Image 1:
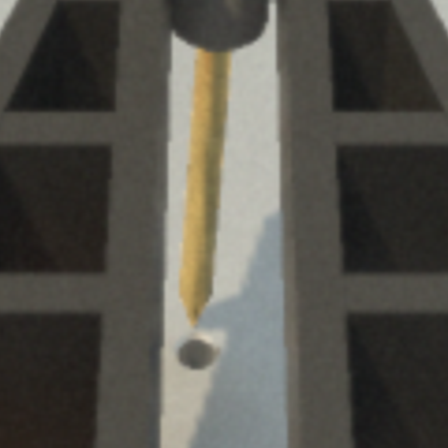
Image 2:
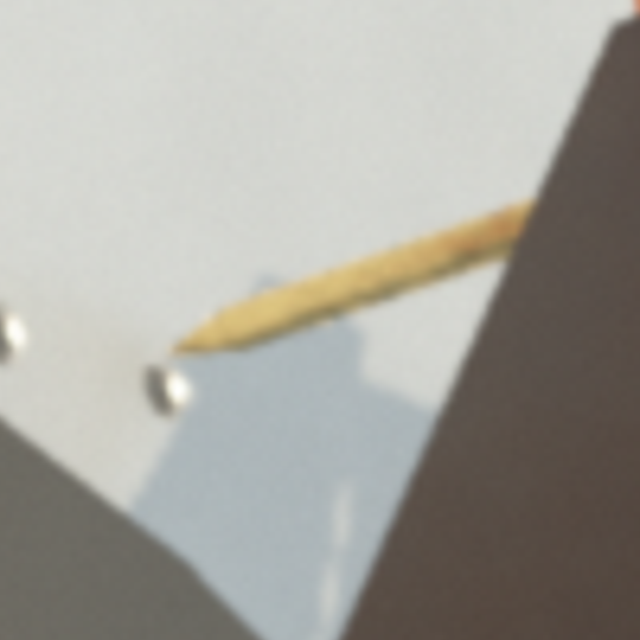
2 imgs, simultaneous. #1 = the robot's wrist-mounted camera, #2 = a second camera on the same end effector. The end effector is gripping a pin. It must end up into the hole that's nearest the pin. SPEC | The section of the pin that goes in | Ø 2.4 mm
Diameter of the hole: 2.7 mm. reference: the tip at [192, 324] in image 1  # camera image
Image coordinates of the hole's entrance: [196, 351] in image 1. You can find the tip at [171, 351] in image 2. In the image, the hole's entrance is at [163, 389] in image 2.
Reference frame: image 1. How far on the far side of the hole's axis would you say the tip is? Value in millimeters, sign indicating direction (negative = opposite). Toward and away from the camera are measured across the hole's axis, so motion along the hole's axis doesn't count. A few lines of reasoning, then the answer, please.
Image 1: tip at [192, 324], hole at [196, 351]
Image 2: tip at [171, 351], hole at [163, 389]
Let g be the gap along the axis, d the offset away from image 1's camera, and s the offset to the right in image 1
s ≈ -0.3 mm
In image 1 it looks 1.9 mm out along the axis: 0.64 g + 0.77 d = 1.9
In image 2 it looks 1.0 mm out along the axis: 0.86 g + 0.4 d + 0.3 s = 1.0
Solving: g = 0.2 mm, d = 2.3 mm
Answer: 2.3
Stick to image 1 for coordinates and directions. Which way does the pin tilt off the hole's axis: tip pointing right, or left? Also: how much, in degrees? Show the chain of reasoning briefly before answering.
Tip at [192, 324]
30 mm back along its center line: [217, 13]
If it were straight, that would be at [198, 15]
The difference has a component of 18.6 px right
At about 15.57 px/mm, that's 18.6 / 15.57 = 1.2 mm
Its tail end leans asin(1.2 / 30) = 2° that way, so its tip points left
Answer: 2° left
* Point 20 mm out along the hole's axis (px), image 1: [200, 153]
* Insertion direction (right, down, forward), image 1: [-0.02, 0.80, 0.60]
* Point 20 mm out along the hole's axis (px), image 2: [521, 252]
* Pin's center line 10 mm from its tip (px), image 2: [349, 288]
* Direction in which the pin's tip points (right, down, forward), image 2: [-0.91, 0.34, 0.24]
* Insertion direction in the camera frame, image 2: [-0.89, 0.36, 0.27]
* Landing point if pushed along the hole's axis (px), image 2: [168, 352]
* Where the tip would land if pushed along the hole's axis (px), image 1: [192, 326]
